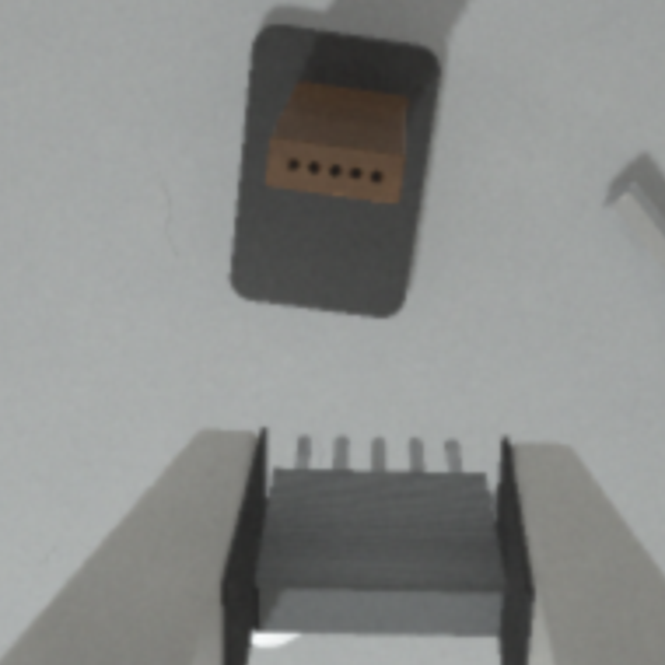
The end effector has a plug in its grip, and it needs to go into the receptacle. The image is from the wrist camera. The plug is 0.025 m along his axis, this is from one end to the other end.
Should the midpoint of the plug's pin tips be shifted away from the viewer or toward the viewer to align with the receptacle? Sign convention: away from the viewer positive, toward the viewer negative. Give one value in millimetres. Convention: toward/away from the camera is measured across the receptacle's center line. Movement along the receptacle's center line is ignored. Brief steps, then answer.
Tip at (378, 443), receptacle at (335, 170)
Gap along the axis ≈ 86.9 mm
Pushed straight in, it lands at (392, 187)
Its miss has a component of 7.7 px away from the viewer
Scale that way ≈ 5.78 px/mm
Offset = 7.7 / 5.78 = 1.3 mm
Final answer: -1.3

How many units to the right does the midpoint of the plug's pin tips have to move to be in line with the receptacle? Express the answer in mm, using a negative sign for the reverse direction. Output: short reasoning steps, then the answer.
Tip at (378, 443), receptacle at (335, 170)
Gap along the axis ≈ 86.9 mm
Pushed straight in, it lands at (392, 187)
Its miss has a component of 59.1 px to the right
Scale that way ≈ 5.99 px/mm
Offset = 59.1 / 5.99 = 9.9 mm
Final answer: -9.9

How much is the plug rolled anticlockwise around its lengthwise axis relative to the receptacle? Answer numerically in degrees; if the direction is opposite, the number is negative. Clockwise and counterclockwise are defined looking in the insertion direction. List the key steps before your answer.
Across its tip, its midline runs from (297, 440) to (458, 445)
Matched to the receptacle, that would run from (298, 433) to (458, 452)
So it's rolled about 6° anticlockwise
Final answer: 6
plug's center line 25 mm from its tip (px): (380, 609)
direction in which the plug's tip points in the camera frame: [-0.03, -0.36, 0.93]
